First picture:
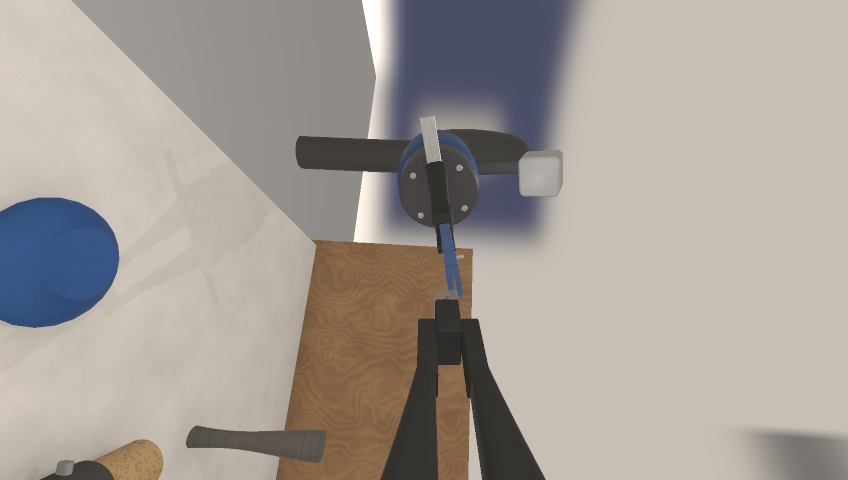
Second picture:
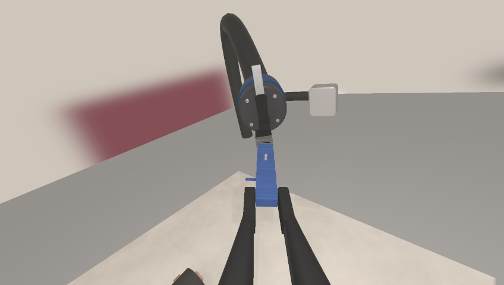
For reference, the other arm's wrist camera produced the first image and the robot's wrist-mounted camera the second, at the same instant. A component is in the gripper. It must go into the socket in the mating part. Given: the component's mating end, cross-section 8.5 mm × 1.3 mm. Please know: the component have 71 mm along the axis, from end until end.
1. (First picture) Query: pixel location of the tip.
[455, 290]
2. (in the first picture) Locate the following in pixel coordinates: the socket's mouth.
[445, 305]
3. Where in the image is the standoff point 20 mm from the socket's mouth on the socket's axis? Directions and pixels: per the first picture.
[443, 278]
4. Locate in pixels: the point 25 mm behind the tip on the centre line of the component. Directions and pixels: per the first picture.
[450, 263]
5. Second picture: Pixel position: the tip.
[265, 143]
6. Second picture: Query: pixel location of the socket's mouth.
[264, 143]
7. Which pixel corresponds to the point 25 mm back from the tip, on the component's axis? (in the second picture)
[265, 159]
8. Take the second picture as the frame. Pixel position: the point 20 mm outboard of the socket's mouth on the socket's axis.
[265, 154]
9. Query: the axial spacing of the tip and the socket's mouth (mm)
9.6
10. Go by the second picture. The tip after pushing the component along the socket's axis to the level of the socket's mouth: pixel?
[264, 138]
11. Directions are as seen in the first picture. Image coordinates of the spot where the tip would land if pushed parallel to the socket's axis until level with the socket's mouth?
[457, 304]
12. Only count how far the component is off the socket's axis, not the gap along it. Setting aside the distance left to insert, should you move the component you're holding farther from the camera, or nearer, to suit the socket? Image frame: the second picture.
Farther
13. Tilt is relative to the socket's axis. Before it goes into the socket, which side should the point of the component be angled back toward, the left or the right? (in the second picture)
It should be angled back toward the left.
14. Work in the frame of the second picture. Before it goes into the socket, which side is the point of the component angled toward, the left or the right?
It's angled toward the right.
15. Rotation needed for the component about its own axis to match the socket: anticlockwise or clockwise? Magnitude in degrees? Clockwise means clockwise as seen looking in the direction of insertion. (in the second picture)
9.9 degrees anticlockwise
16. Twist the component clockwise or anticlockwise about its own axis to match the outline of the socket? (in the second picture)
anticlockwise
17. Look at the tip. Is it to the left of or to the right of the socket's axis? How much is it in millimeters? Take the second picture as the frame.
0.6 mm right
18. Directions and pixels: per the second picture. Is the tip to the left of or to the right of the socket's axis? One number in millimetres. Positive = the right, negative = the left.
0.6
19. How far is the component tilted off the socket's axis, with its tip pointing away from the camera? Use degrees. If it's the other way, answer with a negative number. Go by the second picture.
-0.7
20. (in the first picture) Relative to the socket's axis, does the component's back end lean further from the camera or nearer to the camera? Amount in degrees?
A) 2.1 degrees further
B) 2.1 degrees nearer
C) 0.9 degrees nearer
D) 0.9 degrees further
A
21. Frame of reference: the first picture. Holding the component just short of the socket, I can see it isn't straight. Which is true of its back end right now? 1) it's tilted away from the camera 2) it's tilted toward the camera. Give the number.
1
